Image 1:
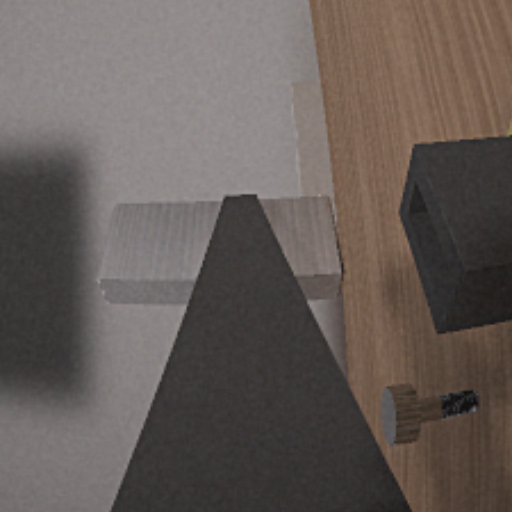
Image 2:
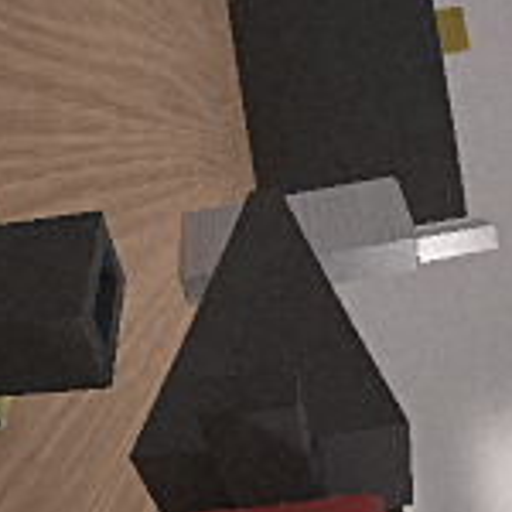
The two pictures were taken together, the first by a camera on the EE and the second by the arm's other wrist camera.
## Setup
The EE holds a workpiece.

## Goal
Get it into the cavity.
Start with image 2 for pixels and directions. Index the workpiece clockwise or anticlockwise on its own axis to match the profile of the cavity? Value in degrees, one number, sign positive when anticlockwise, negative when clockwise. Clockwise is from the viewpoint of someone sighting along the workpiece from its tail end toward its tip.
-1

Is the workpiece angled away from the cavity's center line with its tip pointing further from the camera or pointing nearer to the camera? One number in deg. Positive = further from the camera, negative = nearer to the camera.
-1

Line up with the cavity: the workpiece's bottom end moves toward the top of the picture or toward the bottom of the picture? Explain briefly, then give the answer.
Tip at [183, 259], cavity at [106, 295]
Gap along the axis ≈ 19.4 mm
Pushed straight in, it lands at [102, 270]
Its miss has a component of 25.5 px toward the top of the picture
Scale that way ≈ 4.31 px/mm
Offset = 25.5 / 4.31 = 5.9 mm
Answer: Down
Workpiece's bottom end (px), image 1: [336, 245]
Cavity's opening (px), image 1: [426, 237]
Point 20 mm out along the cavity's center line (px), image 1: [338, 246]
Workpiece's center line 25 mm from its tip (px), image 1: [224, 250]
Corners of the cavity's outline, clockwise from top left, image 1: [415, 180], [448, 265], [435, 297], [407, 213]
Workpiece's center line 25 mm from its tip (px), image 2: [291, 241]
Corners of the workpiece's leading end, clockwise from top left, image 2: [180, 218], [187, 242], [187, 303], [179, 279]
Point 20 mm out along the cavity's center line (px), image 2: [190, 284]
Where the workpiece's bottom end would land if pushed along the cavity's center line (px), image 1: [417, 236]
